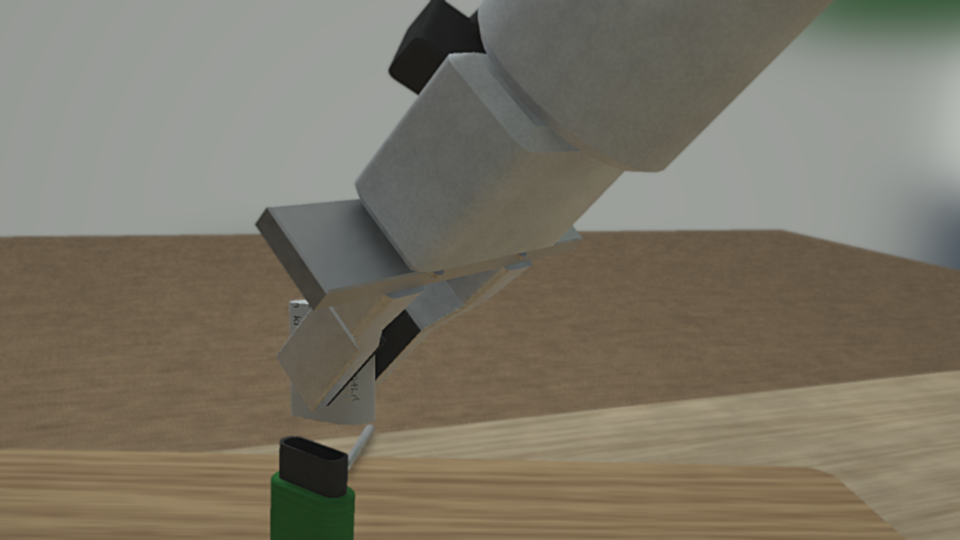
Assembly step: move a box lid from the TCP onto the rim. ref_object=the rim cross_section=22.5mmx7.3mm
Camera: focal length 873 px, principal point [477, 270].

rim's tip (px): [313, 448]
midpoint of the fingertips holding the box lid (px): [327, 372]
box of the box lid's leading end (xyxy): [290, 409, 375, 425]
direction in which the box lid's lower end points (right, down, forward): [0.00, 1.00, 0.05]
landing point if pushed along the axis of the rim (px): [331, 453]
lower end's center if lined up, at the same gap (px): [314, 412]
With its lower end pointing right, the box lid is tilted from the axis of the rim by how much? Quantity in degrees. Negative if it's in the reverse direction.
2
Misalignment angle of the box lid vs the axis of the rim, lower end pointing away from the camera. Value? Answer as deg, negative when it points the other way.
-9
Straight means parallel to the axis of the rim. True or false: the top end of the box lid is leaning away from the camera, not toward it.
True
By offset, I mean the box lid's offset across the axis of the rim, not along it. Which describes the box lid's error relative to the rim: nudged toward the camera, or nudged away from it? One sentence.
It's nudged toward the camera.
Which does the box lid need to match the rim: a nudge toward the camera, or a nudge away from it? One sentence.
It needs a nudge away from the camera.
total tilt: 9°
